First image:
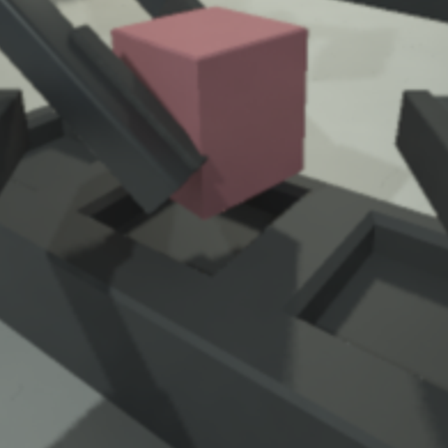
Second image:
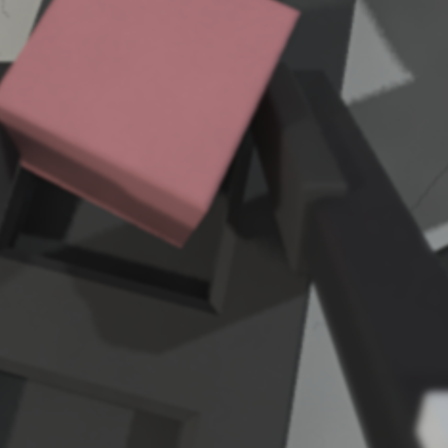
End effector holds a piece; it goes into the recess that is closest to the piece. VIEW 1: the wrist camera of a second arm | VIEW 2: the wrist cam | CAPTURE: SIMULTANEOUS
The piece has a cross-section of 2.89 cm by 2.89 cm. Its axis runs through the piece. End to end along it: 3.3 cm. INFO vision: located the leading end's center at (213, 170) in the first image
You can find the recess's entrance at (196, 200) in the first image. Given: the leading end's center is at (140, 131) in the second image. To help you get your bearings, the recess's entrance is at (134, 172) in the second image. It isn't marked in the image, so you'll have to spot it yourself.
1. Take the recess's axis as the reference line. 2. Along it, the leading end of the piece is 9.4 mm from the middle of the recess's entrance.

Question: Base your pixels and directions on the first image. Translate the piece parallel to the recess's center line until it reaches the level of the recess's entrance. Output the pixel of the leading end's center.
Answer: (213, 206)
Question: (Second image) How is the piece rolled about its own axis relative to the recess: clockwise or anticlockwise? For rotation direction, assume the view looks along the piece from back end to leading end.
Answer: clockwise
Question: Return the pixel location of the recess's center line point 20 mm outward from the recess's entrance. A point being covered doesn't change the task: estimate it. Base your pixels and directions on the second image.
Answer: (135, 141)
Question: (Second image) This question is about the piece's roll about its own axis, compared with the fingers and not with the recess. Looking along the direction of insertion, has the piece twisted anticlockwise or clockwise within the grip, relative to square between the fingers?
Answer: clockwise
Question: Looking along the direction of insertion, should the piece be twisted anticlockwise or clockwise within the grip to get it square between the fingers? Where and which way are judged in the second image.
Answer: anticlockwise
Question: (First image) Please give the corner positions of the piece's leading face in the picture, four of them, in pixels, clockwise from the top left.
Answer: (127, 169), (219, 133), (300, 171), (204, 220)
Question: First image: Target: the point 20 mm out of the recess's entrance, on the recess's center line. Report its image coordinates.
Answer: (194, 123)
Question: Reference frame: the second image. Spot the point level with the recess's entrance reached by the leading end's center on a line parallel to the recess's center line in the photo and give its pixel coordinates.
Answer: (139, 146)
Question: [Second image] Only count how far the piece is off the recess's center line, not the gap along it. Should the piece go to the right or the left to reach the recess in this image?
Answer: The left
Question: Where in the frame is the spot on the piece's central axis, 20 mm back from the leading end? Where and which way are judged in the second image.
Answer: (145, 90)
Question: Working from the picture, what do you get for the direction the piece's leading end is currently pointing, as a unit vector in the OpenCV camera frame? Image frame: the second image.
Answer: [-0.04, 0.36, 0.93]
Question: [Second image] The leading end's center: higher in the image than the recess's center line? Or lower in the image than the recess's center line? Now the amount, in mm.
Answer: 5 mm higher
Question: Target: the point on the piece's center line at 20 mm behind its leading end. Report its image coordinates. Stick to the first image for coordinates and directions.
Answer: (210, 88)
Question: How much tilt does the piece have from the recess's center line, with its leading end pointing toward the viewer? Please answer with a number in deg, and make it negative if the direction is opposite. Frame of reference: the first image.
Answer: -1
